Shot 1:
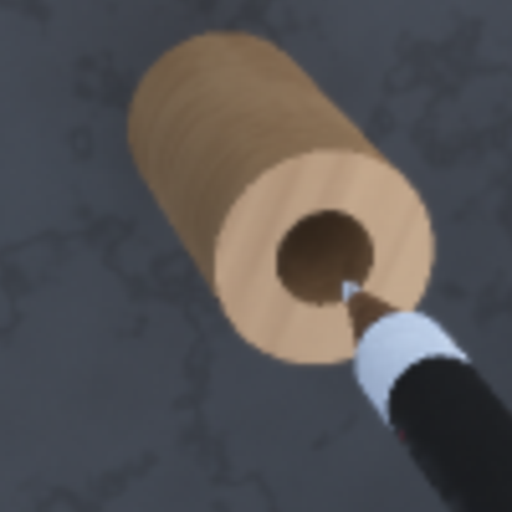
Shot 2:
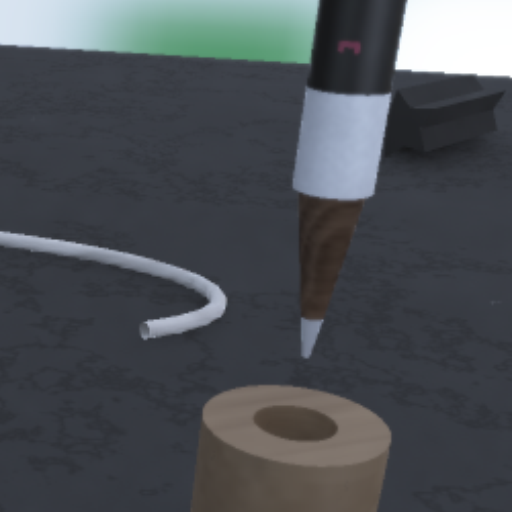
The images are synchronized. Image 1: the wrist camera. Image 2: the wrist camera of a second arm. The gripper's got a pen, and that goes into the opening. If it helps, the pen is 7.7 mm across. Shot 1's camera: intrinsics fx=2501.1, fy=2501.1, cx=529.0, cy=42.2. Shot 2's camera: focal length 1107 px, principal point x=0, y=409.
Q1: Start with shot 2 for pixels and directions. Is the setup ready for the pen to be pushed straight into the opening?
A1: Yes. It's lined up and straight, so guide it straight in.
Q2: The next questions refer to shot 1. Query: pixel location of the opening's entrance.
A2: x=325, y=258
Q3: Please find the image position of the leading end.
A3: x=346, y=286
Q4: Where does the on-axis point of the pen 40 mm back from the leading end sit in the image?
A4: x=487, y=469
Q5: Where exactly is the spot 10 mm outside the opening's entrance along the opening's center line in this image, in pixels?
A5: x=353, y=295
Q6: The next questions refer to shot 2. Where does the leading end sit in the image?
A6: x=305, y=356
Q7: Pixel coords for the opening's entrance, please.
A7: x=295, y=422
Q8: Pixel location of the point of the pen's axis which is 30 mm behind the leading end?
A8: x=353, y=56
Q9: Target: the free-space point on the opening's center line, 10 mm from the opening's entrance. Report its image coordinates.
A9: x=309, y=335
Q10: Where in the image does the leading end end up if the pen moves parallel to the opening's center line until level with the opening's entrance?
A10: x=295, y=422
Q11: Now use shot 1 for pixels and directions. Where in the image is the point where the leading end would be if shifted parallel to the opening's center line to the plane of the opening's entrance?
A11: x=325, y=258
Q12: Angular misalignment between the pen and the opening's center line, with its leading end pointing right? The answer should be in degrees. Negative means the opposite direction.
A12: 0
